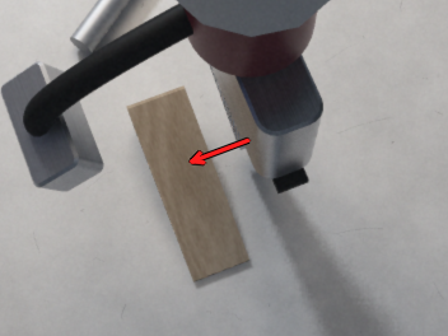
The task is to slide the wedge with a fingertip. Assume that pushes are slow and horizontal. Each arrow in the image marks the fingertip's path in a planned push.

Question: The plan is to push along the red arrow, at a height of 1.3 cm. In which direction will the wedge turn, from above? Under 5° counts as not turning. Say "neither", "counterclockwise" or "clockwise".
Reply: neither
